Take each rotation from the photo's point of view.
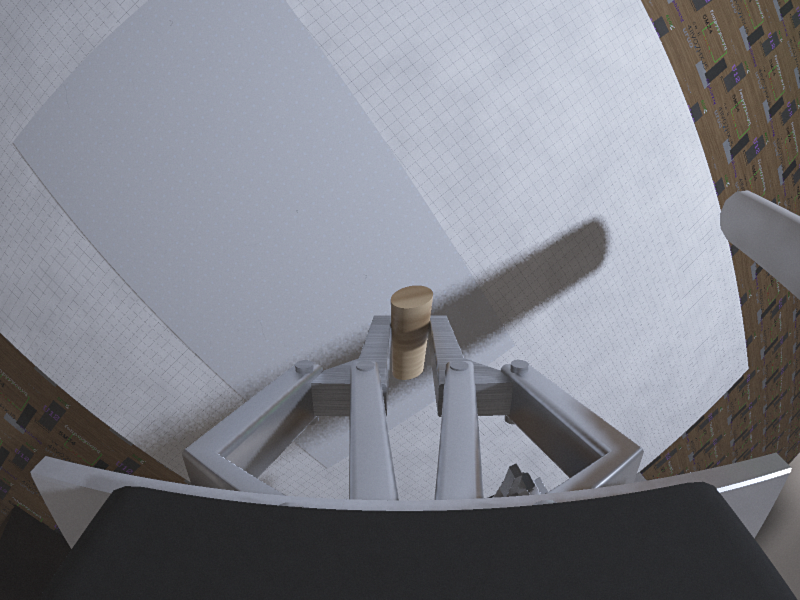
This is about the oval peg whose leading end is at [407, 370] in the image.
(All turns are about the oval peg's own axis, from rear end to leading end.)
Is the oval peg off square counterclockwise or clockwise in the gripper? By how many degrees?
Counterclockwise, 15°

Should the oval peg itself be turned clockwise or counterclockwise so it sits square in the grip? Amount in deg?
Clockwise, 15°
